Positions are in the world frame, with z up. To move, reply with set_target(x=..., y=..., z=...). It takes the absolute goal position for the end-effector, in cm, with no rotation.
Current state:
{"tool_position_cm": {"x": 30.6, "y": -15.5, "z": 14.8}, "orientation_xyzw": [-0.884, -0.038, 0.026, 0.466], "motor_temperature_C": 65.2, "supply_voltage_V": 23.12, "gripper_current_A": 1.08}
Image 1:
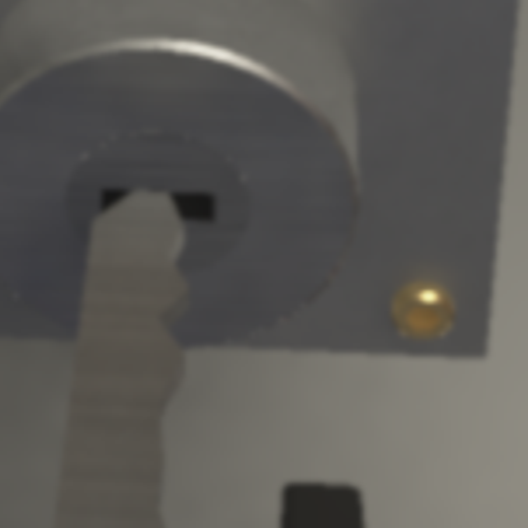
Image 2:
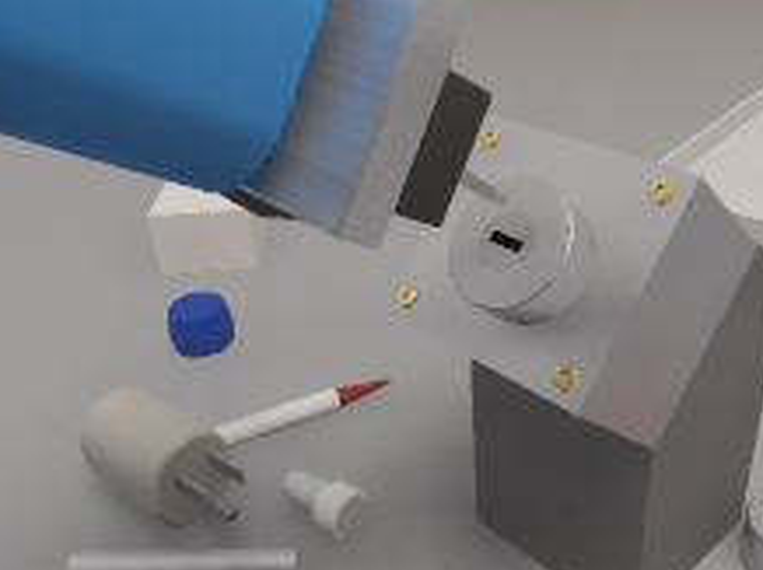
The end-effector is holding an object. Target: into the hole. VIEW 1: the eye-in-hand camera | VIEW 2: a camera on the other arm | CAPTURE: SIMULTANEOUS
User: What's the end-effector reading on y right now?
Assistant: -15.5 cm
